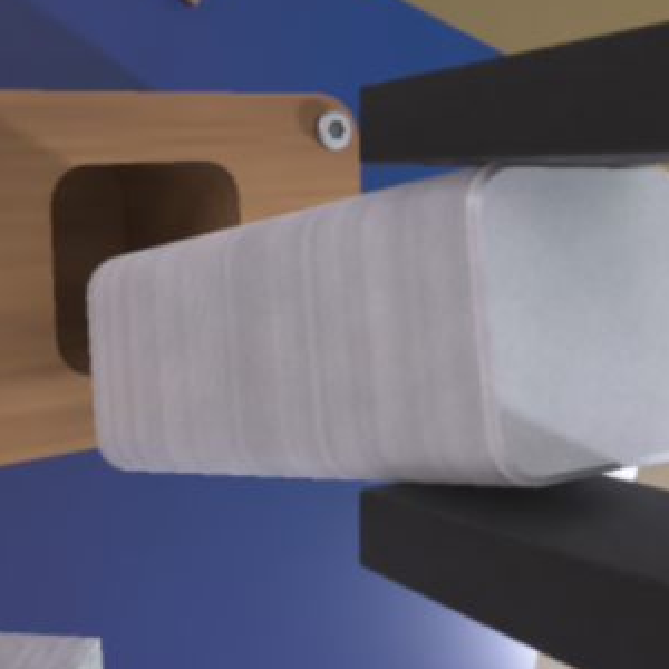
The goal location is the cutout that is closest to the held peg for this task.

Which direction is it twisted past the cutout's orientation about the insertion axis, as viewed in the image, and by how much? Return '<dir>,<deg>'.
clockwise,3
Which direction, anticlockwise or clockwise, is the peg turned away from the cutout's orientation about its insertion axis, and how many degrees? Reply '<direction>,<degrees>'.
clockwise,3
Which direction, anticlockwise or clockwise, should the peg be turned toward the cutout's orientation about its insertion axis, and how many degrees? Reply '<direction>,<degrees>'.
anticlockwise,3
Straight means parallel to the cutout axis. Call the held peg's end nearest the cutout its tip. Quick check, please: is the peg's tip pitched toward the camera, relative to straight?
No
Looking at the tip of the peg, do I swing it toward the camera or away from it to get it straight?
Toward
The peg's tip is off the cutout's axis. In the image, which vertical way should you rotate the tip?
Up
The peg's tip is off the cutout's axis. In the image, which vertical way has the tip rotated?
Down
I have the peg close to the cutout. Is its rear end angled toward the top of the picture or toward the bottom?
Top
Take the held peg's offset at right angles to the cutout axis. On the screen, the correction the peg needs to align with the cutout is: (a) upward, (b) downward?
(a) upward
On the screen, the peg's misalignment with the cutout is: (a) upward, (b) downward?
(b) downward
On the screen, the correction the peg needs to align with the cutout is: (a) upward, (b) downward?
(a) upward
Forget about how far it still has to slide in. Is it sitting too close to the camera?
No
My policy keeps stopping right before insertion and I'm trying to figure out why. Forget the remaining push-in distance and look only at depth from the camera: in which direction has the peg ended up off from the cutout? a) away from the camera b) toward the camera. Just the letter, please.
a
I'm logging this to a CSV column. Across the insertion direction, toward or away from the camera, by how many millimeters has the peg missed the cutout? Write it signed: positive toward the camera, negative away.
-2.4
